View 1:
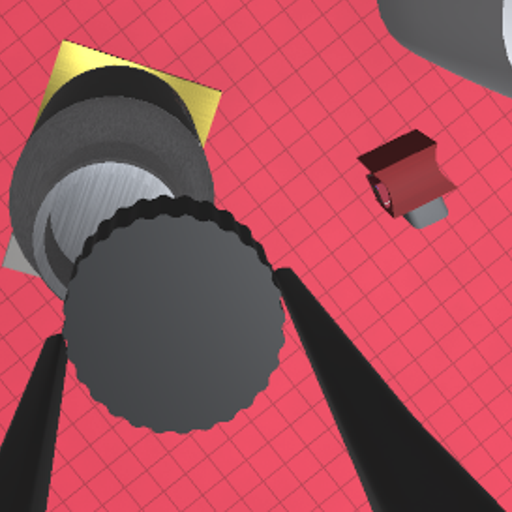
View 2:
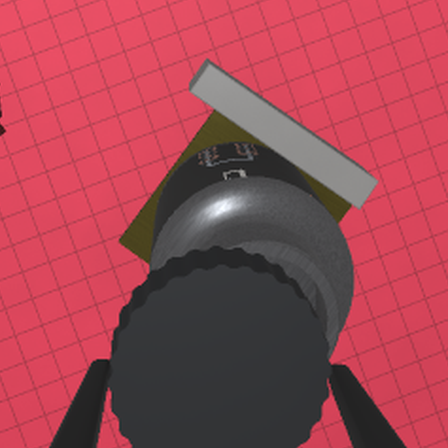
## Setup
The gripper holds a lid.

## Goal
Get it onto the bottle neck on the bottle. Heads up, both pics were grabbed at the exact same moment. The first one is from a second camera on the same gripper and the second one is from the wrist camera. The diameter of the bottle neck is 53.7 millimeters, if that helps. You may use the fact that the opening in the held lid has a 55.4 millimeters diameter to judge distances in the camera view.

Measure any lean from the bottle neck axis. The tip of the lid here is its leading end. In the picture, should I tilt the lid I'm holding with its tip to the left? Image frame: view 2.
No
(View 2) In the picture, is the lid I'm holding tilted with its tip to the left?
Yes
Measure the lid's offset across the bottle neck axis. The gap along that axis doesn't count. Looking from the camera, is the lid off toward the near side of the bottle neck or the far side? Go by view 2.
Near side
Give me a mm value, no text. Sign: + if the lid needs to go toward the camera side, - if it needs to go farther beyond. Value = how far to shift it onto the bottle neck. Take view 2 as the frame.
-11.0
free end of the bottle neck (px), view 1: (109, 238)
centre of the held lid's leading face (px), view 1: (172, 297)
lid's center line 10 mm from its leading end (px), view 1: (173, 320)
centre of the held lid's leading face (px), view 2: (216, 350)
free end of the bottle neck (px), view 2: (262, 321)
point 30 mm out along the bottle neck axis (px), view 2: (277, 378)
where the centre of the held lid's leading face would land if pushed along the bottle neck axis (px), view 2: (210, 298)
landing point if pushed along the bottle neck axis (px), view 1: (166, 244)
